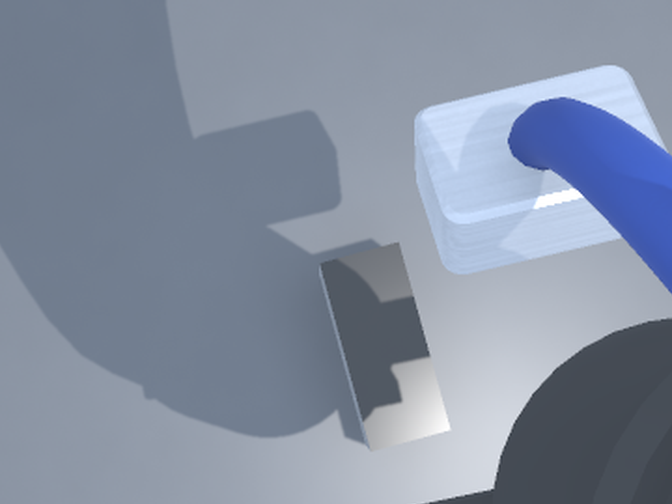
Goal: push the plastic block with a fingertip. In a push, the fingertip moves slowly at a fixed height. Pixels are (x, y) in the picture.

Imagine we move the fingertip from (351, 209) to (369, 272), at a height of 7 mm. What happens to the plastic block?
It slides along with almost no turn.
